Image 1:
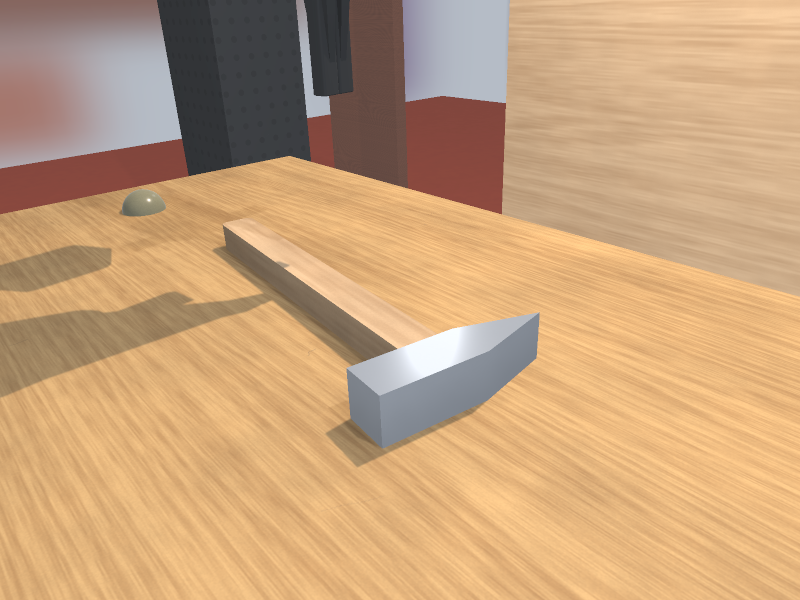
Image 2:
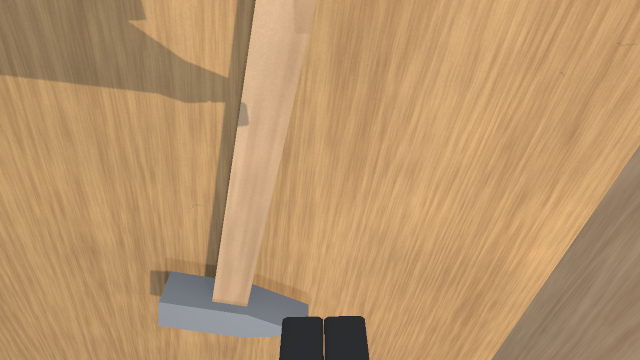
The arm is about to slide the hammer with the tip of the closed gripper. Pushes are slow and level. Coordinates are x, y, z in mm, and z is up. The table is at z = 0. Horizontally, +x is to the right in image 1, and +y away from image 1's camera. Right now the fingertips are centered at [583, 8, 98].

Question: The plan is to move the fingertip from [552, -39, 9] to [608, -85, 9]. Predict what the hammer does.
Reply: It slides, and turns clockwise by about 20° (seen from above).
